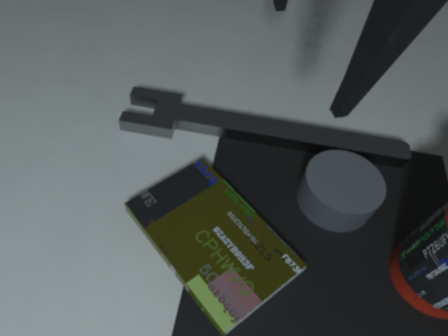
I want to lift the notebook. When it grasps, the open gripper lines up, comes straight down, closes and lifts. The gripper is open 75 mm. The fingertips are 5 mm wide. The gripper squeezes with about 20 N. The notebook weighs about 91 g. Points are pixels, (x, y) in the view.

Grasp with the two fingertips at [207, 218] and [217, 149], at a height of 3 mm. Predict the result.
A finger hits the notebook on the way in.
